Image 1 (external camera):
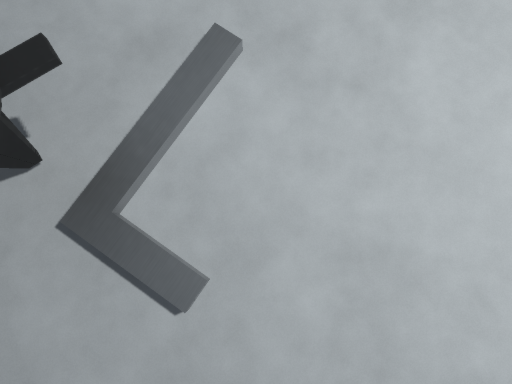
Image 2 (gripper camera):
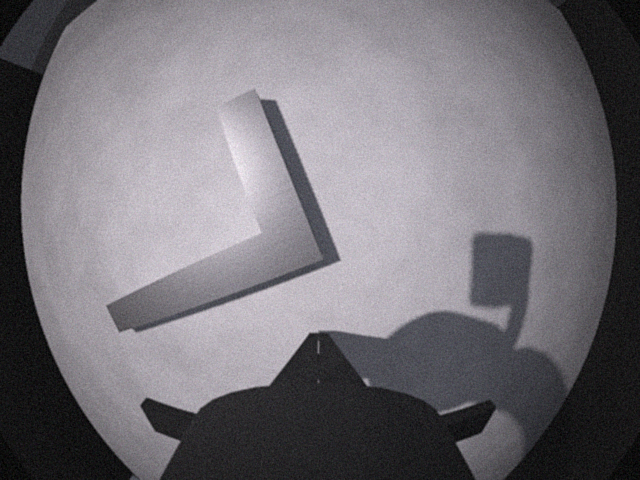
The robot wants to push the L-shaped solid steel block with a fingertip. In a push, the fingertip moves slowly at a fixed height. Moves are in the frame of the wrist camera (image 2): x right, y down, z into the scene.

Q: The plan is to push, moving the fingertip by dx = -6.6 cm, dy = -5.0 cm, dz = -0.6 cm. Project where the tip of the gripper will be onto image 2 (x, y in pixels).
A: (203, 252)

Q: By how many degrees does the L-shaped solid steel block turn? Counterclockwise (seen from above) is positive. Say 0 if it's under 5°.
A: 0
